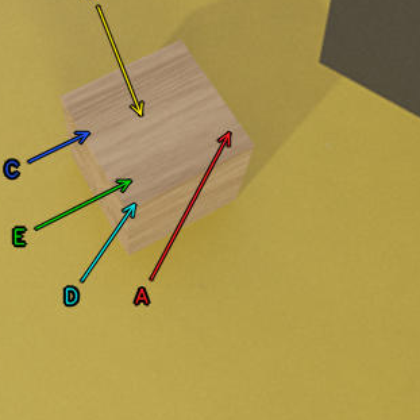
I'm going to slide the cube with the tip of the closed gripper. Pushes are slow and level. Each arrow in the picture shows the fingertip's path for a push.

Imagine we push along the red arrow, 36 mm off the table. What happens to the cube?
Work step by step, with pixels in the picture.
The push goes from [151, 279] to [229, 133].
In the picture, it goes mostly up.
The center of mass is at [153, 151]. Projected to the push's height, it's at [154, 138].
The push's line passes right of the center of mass.
Pushing up, right of the center of mass, turns it counterclockwise.
Answer: It slides, and turns counterclockwise by about 30° (seen from above).
